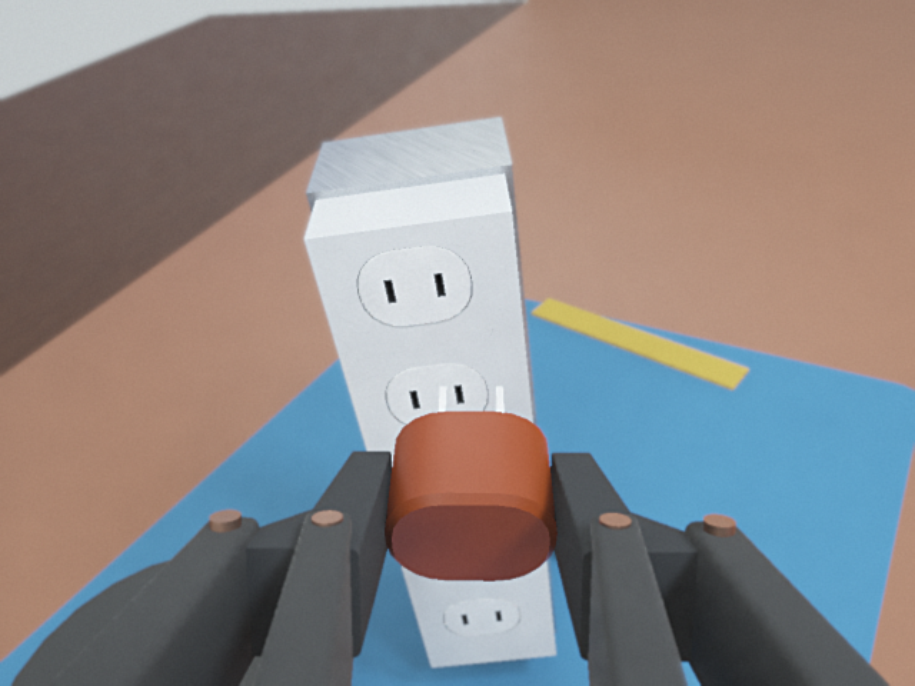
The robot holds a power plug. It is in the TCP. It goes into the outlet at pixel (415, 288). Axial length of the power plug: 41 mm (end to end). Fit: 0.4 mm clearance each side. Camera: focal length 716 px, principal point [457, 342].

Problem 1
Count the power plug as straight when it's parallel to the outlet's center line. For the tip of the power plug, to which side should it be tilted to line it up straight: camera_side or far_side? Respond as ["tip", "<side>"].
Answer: ["tip", "far_side"]
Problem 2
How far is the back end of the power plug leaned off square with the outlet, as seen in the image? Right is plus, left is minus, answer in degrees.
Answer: -3°
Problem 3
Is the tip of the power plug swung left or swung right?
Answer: It's swung right.
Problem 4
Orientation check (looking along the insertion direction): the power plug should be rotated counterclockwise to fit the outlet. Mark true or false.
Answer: True
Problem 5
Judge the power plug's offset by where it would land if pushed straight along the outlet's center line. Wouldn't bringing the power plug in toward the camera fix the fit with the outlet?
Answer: Yes
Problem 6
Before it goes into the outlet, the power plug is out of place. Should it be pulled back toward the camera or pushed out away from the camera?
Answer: Pulled back
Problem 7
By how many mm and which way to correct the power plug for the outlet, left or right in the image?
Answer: 13 mm left
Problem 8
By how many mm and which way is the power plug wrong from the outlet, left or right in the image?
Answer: 13 mm right
